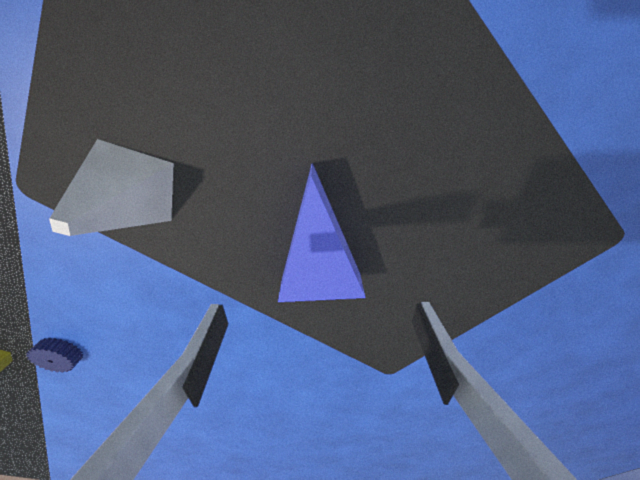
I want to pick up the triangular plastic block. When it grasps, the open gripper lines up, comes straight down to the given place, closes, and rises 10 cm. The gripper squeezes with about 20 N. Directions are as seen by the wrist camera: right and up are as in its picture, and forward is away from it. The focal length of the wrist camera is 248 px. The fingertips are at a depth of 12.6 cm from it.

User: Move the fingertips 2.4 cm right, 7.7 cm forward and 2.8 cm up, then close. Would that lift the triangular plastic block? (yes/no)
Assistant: no
